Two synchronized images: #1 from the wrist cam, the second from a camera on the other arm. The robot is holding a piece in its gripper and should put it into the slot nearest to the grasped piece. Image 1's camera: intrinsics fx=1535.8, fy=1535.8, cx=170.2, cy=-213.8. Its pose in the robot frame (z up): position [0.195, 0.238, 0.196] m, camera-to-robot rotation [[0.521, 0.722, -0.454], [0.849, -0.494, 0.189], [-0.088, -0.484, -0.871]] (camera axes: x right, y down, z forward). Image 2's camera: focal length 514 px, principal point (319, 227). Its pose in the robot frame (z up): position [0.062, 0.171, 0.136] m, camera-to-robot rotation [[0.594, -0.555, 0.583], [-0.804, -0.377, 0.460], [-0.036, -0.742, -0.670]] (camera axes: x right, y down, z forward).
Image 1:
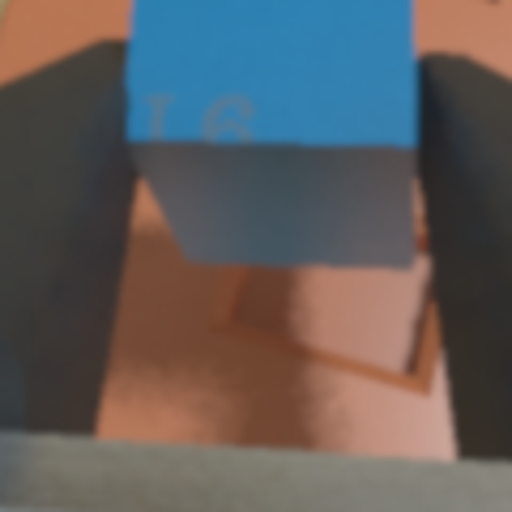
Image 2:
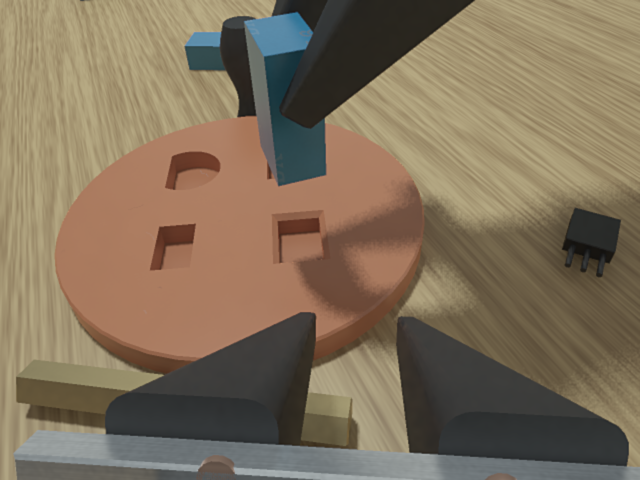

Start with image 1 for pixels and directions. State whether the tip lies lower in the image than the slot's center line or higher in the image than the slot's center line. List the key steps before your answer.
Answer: Tip at (302, 188), slot at (337, 277)
Gap along the axis ≈ 35.3 mm
Pushed straight in, it lands at (306, 265)
Its miss has a component of 12.4 px up in the image
Scale that way ≈ 8.78 px/mm
Offset = 12.4 / 8.78 = 1.4 mm
=> higher
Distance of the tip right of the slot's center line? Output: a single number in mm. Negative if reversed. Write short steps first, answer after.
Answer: Tip at (302, 188), slot at (337, 277)
Gap along the axis ≈ 35.3 mm
Pushed straight in, it lands at (306, 265)
Its miss has a component of 30.4 px left
Scale that way ≈ 8.57 px/mm
Offset = 30.4 / 8.57 = 3.5 mm
=> -3.5
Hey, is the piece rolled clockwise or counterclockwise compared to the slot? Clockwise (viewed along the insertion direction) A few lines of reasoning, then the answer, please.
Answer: Across its tip, its midline runs from (192, 185) to (413, 191)
Matched to the slot, that would run from (197, 160) to (410, 218)
So it's rolled about 14° counterclockwise
=> counterclockwise
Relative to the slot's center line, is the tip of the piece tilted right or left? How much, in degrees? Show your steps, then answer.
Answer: Tip at (302, 188)
30 mm back along its center line: (279, 89)
If it were straight, that would be at (297, 93)
The difference has a component of 17.2 px left
At about 12.44 px/mm, that's 17.2 / 12.44 = 1.4 mm
Its upper end leans asin(1.4 / 30) = 3° that way, so its tip points right
=> right, 3°
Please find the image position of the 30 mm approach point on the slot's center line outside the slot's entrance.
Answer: (339, 215)
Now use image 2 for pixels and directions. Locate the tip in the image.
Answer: (292, 160)
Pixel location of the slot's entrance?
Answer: (299, 235)
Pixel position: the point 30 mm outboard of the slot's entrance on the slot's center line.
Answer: (293, 167)
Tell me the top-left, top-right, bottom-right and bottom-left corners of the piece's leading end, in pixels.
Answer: (260, 146), (305, 136), (326, 175), (278, 186)
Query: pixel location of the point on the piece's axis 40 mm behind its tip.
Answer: (281, 34)
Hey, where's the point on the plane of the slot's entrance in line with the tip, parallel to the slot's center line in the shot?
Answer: (299, 242)
